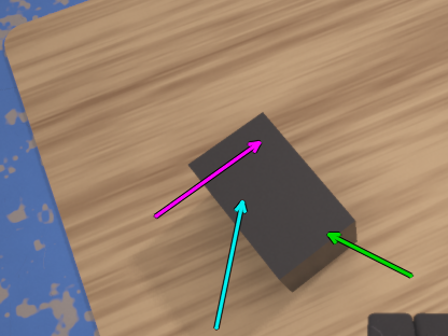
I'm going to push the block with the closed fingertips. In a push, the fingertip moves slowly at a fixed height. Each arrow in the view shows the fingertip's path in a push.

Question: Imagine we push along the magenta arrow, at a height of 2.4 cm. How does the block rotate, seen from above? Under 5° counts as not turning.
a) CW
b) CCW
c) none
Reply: a
